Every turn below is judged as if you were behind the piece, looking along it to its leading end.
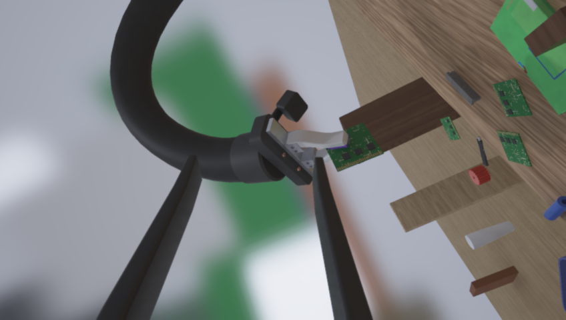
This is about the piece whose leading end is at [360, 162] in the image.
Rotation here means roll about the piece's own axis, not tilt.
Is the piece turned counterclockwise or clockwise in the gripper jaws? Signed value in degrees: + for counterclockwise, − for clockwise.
+16.0
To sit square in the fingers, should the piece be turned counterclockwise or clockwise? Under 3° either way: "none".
Clockwise
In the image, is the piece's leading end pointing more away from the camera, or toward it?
Toward
